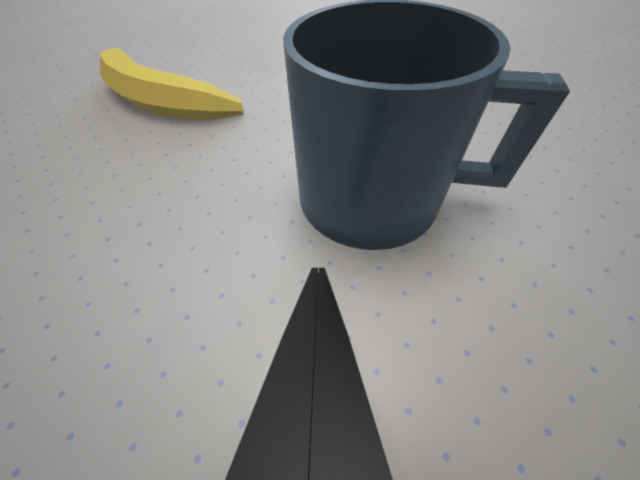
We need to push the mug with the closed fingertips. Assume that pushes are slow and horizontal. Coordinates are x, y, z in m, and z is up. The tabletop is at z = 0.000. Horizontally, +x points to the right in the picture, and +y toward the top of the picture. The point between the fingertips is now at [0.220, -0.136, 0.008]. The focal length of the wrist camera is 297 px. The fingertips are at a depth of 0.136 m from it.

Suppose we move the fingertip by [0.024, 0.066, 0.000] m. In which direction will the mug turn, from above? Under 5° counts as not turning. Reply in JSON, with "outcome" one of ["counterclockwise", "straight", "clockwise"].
{"outcome": "clockwise"}

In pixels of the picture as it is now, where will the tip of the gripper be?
[360, 180]

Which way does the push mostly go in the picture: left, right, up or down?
up

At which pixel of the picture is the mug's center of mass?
[387, 145]

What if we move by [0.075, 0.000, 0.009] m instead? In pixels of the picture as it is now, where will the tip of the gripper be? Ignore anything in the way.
[493, 268]

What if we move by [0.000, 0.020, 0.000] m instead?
[318, 244]
